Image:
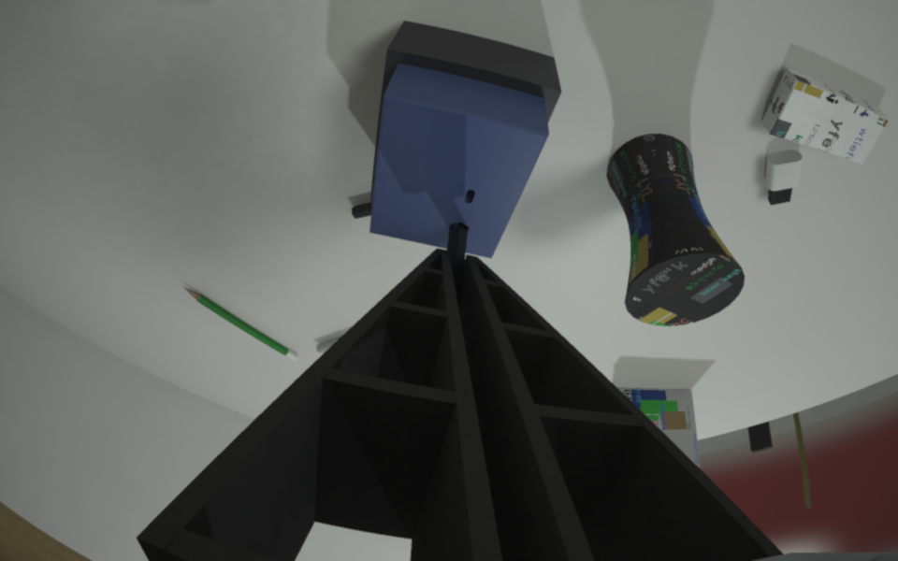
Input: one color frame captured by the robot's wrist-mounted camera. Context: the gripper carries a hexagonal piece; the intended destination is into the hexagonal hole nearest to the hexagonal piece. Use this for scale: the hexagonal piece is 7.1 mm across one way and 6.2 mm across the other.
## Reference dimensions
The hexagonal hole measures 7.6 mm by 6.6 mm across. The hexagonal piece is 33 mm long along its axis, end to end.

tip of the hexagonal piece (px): [458, 231]
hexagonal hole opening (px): [458, 229]
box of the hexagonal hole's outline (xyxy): [449, 222, 468, 235]
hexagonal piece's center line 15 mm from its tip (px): [454, 265]
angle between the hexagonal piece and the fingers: 33 deg
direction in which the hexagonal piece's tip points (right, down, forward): [0.10, -0.81, 0.57]
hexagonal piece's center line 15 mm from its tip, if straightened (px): [453, 265]
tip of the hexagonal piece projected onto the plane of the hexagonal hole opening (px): [458, 229]
